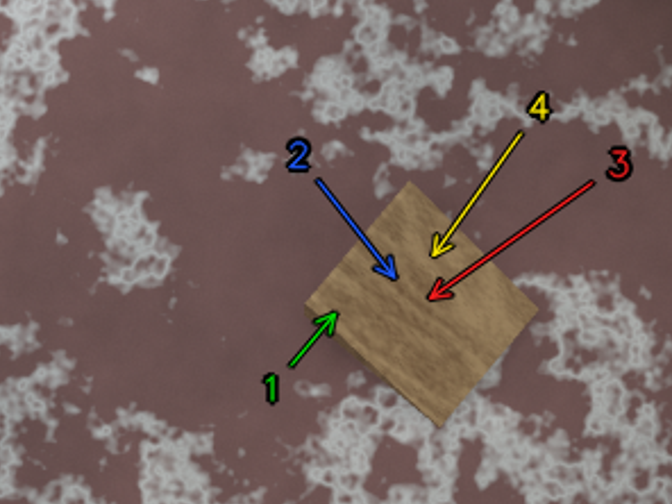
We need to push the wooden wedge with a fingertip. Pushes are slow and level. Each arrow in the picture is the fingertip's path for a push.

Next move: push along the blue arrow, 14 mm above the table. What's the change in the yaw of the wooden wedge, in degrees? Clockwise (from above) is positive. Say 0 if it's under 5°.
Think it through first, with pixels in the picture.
The push goes from [318, 181] to [393, 276].
In the picture, it goes mostly down.
The center of mass is at [404, 293].
The push's line passes through the center of mass.
Pushing down, through the center of mass, slides it with almost no turn.
Answer: 0
